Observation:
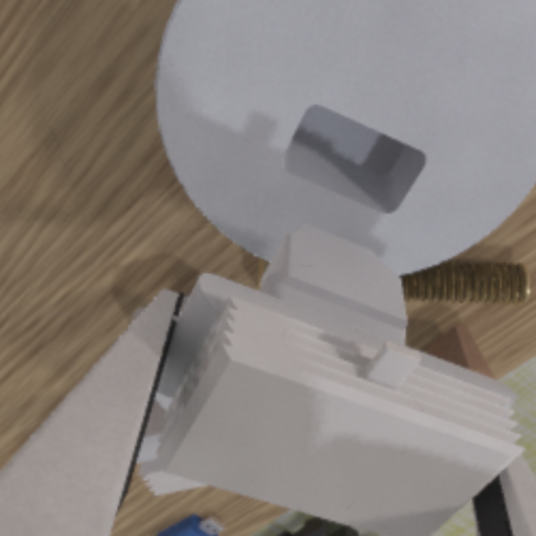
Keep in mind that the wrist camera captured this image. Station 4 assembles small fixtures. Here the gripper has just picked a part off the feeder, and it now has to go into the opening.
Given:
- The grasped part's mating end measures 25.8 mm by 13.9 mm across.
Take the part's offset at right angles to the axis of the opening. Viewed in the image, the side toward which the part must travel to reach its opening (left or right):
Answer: Right

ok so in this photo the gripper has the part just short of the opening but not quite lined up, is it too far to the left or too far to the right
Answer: too far to the left

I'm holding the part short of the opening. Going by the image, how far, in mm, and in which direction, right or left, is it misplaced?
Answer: 6 mm, left

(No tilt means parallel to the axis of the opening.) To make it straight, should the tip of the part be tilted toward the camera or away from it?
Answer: The tip should be tilted 2° away from the camera.

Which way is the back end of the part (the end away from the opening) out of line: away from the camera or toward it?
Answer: Away from the camera

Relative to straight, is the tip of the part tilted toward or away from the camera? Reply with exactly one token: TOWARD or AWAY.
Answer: TOWARD

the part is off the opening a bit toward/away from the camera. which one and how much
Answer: away, 14 mm

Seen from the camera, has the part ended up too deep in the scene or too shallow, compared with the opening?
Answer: Too deep
